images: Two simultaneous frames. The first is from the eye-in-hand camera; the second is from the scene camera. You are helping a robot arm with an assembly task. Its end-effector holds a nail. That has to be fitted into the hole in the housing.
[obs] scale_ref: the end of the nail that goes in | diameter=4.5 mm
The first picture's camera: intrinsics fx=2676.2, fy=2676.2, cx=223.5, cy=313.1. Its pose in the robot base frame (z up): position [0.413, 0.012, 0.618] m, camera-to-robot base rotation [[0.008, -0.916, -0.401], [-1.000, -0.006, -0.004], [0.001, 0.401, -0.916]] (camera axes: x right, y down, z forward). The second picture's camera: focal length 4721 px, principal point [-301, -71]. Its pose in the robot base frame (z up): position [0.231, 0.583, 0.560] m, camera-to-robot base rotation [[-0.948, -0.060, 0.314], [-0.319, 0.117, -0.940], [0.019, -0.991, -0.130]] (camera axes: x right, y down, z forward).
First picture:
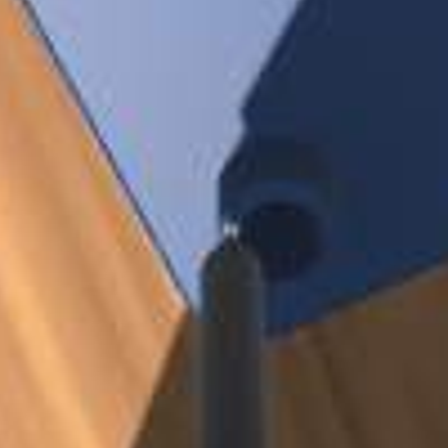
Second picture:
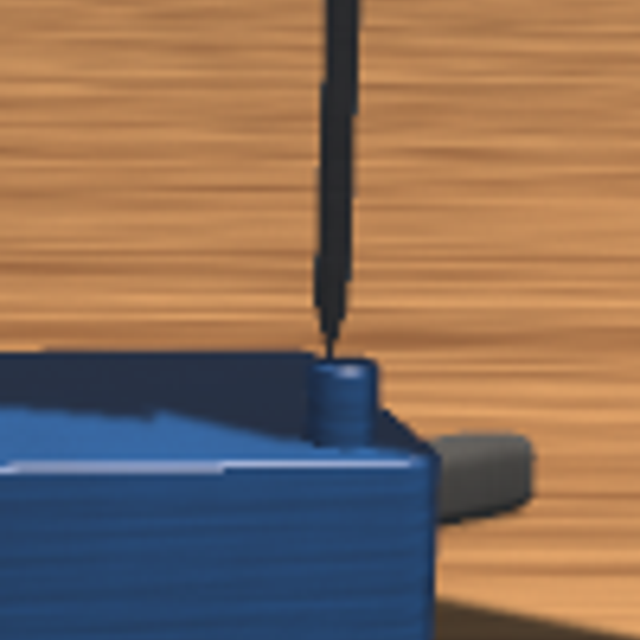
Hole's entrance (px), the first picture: [280, 241]
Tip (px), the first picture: [230, 237]
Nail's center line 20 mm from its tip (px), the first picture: [231, 348]
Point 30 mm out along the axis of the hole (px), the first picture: [290, 415]
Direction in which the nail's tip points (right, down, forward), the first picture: [0.00, -0.40, 0.92]
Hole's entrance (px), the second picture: [342, 361]
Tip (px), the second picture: [329, 354]
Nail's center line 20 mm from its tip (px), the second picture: [335, 196]
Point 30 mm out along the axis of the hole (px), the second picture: [351, 125]
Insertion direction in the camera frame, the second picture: [-0.02, 0.99, 0.13]
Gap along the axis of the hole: 0.2 cm
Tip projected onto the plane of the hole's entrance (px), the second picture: [329, 367]
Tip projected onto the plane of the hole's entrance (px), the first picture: [230, 229]

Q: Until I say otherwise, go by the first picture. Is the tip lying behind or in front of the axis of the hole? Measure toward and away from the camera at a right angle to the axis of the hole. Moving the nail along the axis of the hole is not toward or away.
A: In front

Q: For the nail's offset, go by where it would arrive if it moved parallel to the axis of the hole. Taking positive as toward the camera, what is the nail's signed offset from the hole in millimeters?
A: +1 mm

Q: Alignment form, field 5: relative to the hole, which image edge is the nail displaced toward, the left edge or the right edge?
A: Left edge

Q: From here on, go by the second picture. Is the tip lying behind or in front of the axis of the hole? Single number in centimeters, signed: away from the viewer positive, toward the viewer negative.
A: -0.4

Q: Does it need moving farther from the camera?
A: Yes.
